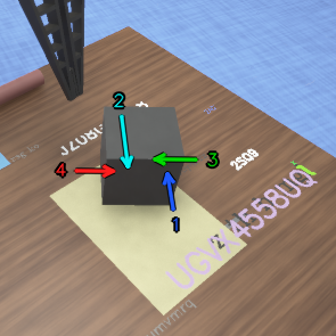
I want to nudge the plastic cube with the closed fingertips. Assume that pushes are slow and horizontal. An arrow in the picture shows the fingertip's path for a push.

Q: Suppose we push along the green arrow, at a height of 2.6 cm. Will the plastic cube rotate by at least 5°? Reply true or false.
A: false
